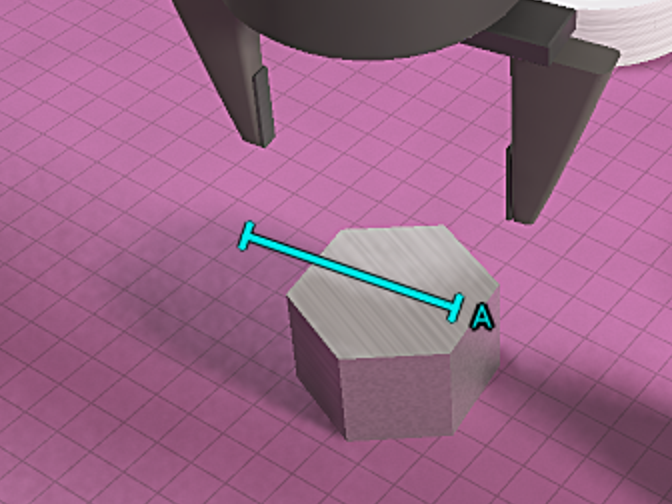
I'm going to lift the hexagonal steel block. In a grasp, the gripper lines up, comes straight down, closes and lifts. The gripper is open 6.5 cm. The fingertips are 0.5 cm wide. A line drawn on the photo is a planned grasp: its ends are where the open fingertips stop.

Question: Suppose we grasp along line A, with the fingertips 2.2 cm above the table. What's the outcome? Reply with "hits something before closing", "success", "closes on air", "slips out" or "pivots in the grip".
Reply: hits something before closing
